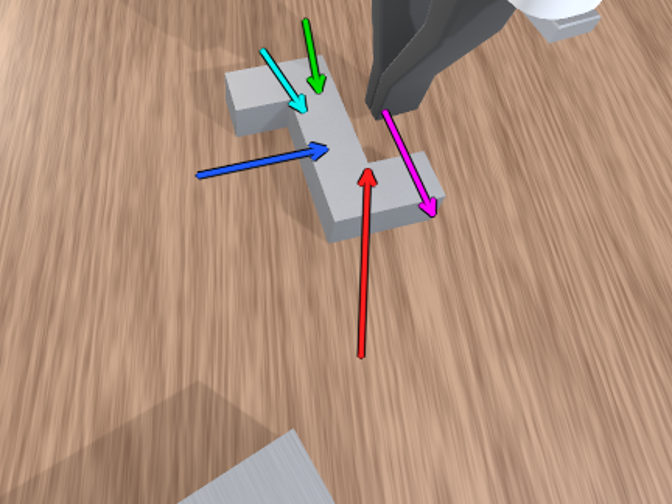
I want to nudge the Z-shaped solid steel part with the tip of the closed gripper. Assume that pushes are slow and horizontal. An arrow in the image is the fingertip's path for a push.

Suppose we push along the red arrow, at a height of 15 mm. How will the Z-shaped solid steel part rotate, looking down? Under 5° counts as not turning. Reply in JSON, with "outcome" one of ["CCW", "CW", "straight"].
{"outcome": "CCW"}
